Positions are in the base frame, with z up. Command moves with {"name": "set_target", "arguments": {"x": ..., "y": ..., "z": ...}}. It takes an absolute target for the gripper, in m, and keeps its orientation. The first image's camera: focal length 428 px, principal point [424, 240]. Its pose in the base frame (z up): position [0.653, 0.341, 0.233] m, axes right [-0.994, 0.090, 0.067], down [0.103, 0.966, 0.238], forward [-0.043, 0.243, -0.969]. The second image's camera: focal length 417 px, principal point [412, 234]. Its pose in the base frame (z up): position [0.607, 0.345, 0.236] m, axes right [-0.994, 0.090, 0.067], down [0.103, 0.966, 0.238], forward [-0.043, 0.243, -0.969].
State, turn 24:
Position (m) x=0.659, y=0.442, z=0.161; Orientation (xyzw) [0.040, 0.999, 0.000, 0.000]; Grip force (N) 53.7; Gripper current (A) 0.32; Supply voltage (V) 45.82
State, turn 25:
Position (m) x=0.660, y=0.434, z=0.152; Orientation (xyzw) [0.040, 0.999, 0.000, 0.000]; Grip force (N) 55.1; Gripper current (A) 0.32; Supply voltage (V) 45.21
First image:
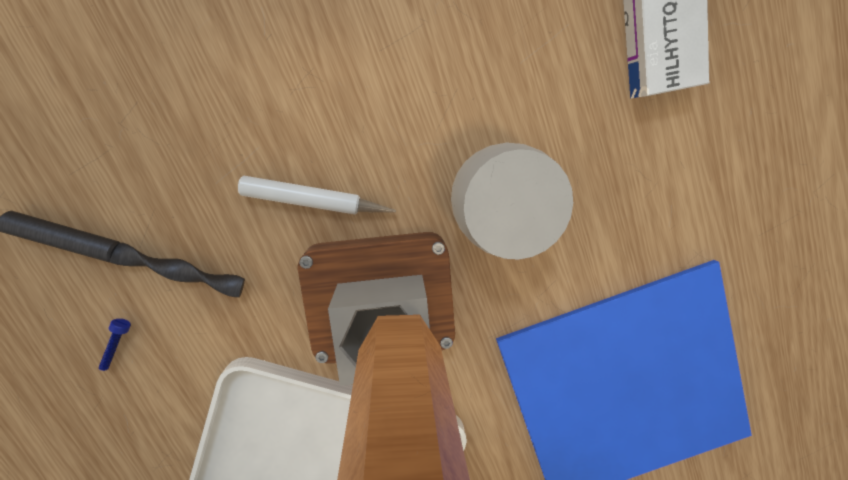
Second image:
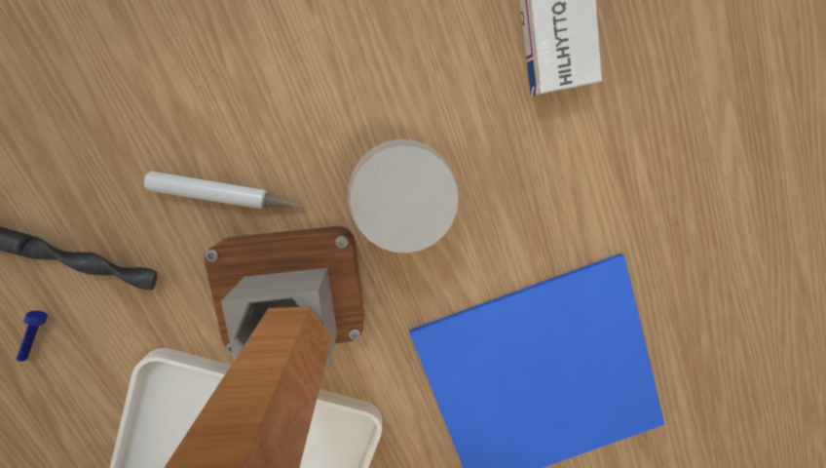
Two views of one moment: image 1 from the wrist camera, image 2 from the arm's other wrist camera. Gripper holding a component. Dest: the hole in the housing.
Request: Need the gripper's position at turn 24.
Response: x=0.659, y=0.442, z=0.161
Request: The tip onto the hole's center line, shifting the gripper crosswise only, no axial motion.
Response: {"name": "set_target", "arguments": {"x": 0.668, "y": 0.433, "z": 0.152}}
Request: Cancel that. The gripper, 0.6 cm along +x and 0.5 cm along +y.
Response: {"name": "set_target", "arguments": {"x": 0.666, "y": 0.439, "z": 0.152}}
